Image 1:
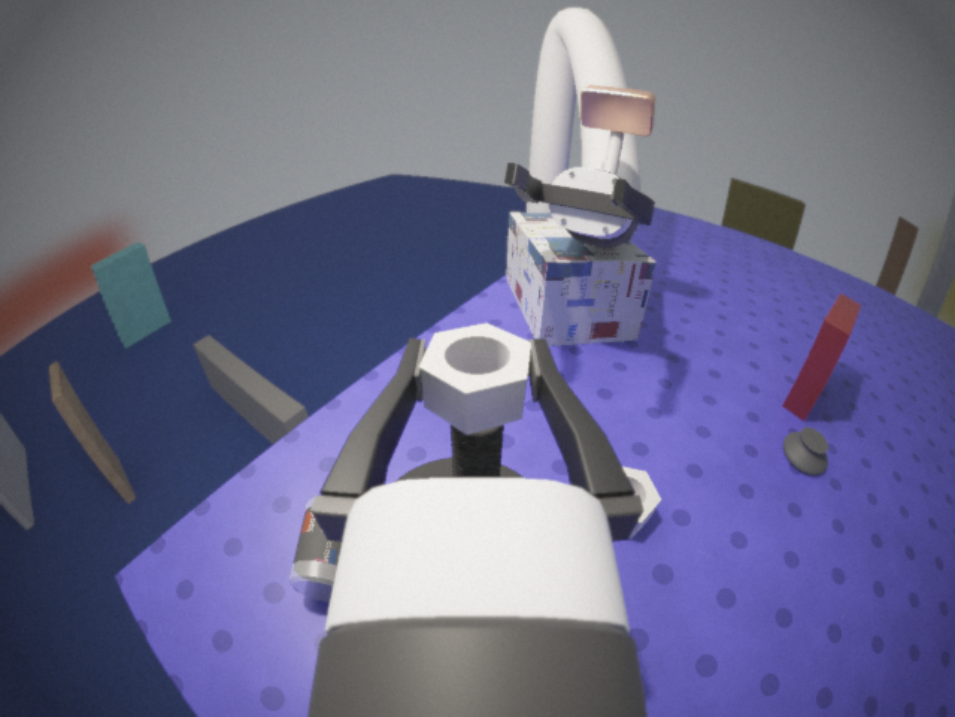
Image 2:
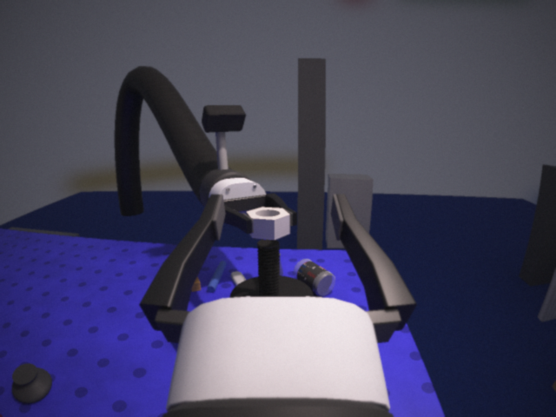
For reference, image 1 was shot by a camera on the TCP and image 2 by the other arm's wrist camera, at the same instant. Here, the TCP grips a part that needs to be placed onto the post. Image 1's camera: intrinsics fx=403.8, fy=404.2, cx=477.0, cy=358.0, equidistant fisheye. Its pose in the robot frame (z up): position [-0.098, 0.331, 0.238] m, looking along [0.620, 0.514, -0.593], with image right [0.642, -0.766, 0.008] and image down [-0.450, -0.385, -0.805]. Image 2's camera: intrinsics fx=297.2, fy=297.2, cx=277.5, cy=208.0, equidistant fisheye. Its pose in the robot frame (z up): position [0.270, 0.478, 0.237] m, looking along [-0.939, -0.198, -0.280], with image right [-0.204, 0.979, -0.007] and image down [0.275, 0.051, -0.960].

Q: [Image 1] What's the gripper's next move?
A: It's lined up and straight, so guide it straight on.
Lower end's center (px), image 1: (477, 395)
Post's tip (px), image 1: (477, 414)
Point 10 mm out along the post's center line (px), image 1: (477, 397)
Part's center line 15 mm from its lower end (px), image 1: (477, 365)
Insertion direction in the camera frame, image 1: [-0.01, 0.81, 0.59]
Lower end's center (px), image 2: (268, 232)
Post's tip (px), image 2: (268, 242)
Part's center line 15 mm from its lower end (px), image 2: (267, 218)
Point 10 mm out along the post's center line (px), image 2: (268, 233)
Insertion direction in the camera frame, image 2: [0.01, 0.96, 0.28]
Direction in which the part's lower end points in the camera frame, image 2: [0.00, 0.96, 0.28]
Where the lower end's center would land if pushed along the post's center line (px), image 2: (268, 242)
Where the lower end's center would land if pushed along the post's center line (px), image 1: (477, 415)
